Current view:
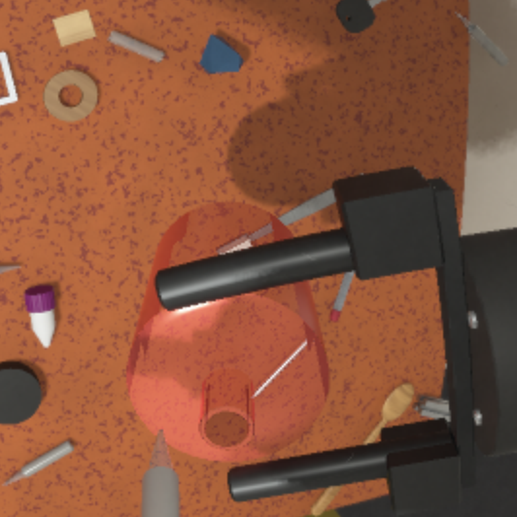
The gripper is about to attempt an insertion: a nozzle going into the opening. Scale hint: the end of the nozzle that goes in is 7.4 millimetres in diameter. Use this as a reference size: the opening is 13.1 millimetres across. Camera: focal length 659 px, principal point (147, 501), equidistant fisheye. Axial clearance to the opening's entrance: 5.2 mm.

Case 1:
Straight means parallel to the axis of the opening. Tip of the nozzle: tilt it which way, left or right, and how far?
5° to the right
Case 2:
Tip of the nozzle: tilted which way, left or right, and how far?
5° to the left
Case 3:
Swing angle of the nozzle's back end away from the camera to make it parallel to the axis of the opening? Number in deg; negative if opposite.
0
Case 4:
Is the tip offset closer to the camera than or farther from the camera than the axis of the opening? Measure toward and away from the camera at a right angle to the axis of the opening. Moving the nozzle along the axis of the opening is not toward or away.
closer
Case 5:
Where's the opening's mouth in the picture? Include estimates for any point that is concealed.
(226, 429)
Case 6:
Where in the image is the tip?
(160, 431)
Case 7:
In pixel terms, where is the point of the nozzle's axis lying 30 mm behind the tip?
(160, 504)
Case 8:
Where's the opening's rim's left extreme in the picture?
(204, 427)
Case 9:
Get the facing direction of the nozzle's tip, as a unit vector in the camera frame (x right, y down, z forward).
[0.02, -0.69, 0.72]
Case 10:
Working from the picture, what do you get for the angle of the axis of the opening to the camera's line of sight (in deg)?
37 degrees
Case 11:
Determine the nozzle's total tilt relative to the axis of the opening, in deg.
5 degrees
